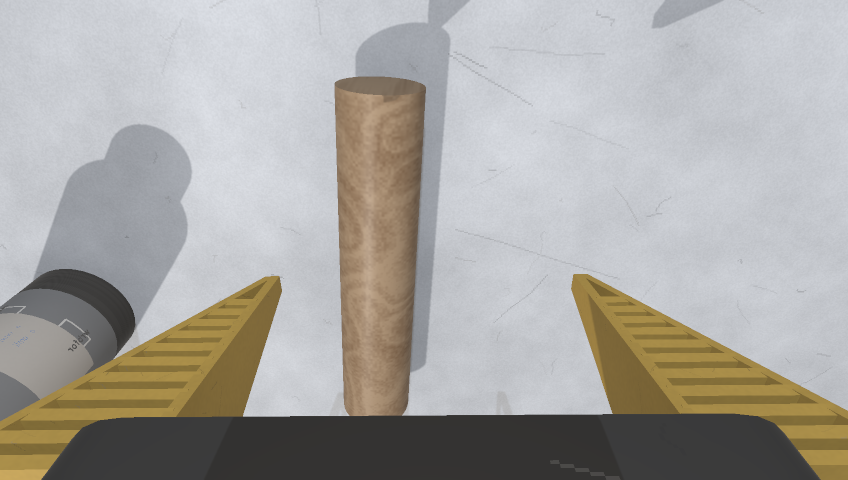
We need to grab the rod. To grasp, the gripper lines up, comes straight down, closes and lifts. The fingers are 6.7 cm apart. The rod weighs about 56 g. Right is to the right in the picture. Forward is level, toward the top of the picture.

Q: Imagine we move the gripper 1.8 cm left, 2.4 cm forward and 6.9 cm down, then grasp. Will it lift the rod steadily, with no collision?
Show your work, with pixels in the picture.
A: Open fingertips: [270, 105] and [473, 103]
Their height above the table: 1.2 cm
Way in: clear.
The fingers overlap it by 1.7 cm from their tips.
Width at the pads: 2.9 cm
Once gripped, the pads press on it head-on.
Weight: about 56 g
Center of mass: [378, 270], 6.3 cm horizontally from the middle of where it's gripped
The pads can hold that.
Answer: Yes

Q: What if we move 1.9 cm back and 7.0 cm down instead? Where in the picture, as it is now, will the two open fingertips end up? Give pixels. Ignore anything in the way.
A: [335, 222] and [515, 220]

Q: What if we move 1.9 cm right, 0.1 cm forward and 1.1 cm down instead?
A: [368, 255] and [637, 253]
